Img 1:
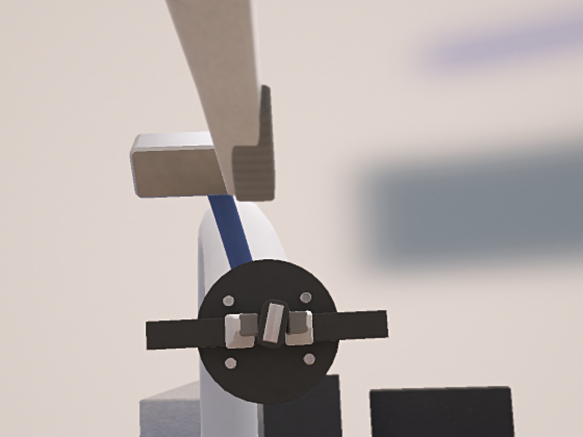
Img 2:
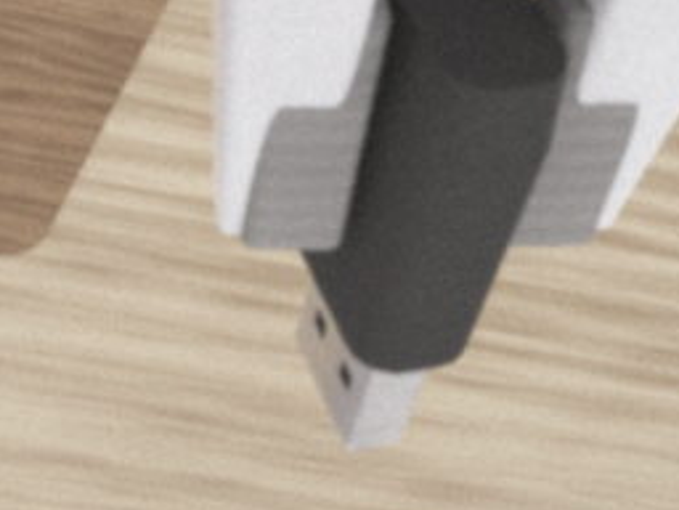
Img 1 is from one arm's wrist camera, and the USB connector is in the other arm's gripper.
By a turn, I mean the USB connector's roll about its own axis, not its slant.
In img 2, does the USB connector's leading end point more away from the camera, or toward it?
Away
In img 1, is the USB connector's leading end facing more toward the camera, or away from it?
Toward
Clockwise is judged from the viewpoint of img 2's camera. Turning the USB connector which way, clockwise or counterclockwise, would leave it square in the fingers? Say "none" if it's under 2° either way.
Clockwise
